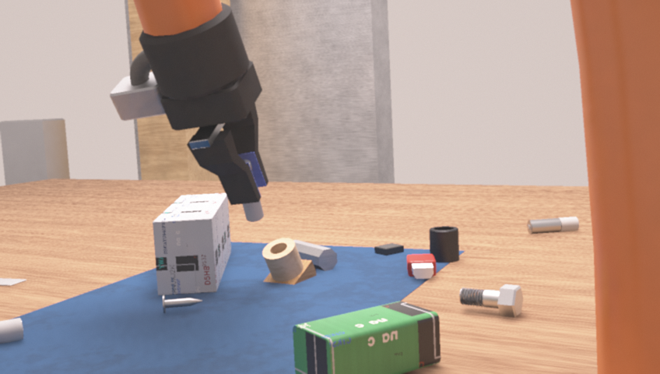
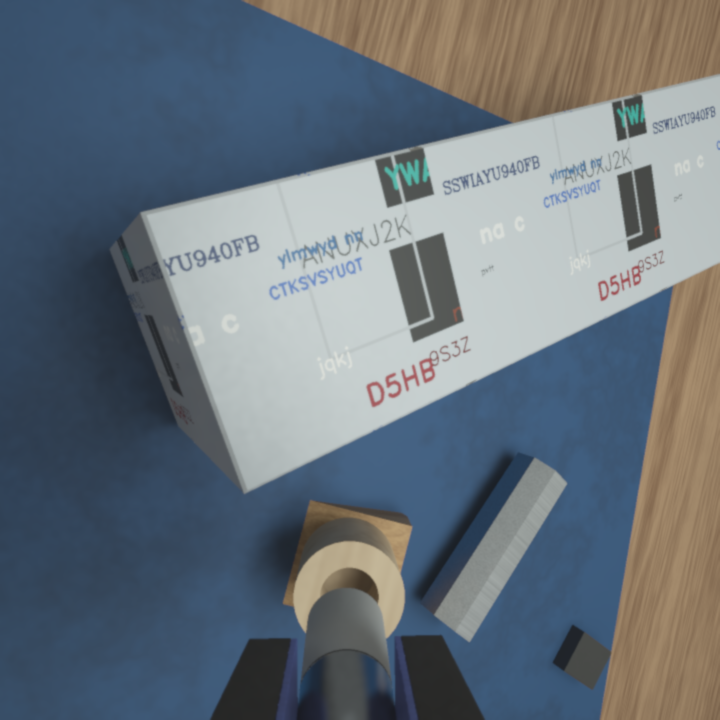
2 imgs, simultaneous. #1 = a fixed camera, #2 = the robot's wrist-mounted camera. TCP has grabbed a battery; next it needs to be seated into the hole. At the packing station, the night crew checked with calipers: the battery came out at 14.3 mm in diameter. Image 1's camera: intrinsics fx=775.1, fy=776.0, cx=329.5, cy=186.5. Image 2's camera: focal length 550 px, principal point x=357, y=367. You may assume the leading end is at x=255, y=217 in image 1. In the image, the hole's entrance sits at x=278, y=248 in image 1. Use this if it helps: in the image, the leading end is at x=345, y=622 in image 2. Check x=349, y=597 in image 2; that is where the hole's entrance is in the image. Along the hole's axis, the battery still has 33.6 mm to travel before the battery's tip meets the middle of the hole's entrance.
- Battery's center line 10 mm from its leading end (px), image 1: x=252, y=206
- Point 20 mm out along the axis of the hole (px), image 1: x=270, y=228
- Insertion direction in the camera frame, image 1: [0.28, 0.83, 0.49]
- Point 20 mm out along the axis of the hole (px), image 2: x=351, y=634
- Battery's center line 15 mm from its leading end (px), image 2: x=346, y=676
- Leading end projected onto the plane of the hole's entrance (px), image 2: x=343, y=562
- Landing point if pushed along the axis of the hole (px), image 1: x=268, y=250
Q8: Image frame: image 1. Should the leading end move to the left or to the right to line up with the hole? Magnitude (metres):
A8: 0.0081 m right
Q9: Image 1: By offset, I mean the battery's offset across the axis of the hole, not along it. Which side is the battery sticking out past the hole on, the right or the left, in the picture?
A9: left
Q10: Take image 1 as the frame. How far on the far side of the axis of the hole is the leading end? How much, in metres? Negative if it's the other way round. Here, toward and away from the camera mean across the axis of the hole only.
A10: 0.0029
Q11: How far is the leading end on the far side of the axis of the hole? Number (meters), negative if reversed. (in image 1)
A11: 0.0029
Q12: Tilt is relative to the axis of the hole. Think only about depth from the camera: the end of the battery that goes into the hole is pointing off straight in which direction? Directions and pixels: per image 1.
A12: Away from the camera
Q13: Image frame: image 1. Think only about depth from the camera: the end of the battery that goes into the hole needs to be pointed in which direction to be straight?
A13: Toward the camera
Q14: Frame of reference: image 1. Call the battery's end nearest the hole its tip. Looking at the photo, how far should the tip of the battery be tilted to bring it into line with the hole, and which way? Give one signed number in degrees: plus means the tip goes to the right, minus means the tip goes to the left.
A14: 7°
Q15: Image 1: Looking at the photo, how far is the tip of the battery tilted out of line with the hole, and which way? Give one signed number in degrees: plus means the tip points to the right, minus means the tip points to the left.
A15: -7°
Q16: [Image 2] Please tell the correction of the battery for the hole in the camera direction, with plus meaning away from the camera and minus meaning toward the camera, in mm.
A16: +8.5 mm
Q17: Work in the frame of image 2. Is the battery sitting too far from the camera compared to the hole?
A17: No
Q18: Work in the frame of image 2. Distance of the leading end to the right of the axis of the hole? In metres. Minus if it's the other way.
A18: -0.0010
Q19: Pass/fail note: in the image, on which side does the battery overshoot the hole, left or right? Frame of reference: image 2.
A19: Left
